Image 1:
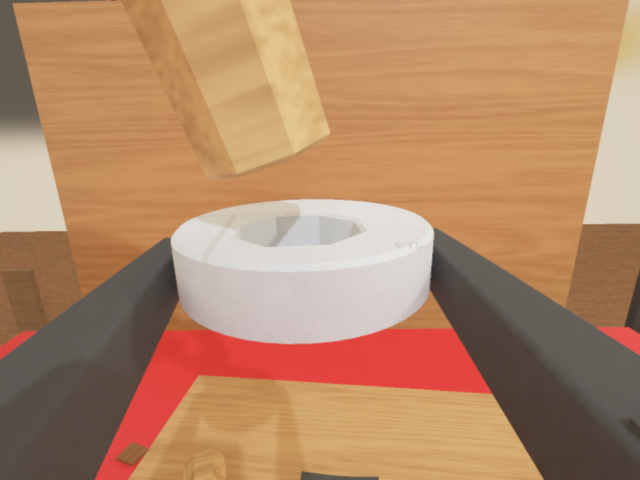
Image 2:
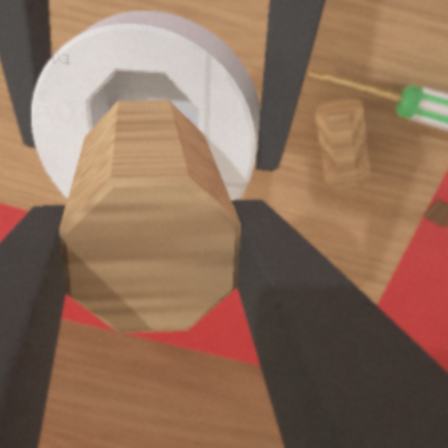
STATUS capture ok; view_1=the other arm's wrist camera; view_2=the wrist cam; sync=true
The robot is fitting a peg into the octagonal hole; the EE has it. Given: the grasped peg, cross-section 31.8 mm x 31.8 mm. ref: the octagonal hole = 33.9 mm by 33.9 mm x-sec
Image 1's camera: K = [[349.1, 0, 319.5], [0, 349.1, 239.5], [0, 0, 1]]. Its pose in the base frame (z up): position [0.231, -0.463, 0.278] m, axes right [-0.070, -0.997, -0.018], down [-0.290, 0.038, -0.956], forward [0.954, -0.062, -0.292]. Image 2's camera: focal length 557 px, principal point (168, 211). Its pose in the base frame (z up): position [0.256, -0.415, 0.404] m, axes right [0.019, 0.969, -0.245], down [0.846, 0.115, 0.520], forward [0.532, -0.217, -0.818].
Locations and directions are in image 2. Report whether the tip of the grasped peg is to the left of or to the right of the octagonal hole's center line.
right
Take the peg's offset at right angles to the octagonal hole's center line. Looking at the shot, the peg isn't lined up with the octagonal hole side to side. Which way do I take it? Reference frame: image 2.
Left
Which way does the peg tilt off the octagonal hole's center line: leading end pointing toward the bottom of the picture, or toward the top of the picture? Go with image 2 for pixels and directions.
down
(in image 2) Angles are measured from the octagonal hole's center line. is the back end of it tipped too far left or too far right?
right
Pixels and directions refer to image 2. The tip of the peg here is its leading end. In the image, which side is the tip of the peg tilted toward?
Left
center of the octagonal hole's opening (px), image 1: (297, 226)
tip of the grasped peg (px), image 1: (270, 154)
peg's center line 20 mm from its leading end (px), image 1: (238, 73)
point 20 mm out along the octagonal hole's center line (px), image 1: (294, 151)
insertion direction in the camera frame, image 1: [0.02, 0.96, 0.29]
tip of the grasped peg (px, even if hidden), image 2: (145, 156)
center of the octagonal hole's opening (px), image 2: (142, 127)
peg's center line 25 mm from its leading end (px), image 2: (147, 191)
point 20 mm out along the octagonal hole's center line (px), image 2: (122, 156)
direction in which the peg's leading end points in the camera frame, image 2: [-0.06, -0.41, 0.91]
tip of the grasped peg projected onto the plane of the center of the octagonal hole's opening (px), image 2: (163, 128)
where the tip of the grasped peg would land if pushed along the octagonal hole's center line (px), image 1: (274, 227)
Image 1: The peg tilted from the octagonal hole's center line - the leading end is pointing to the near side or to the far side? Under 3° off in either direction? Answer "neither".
far side
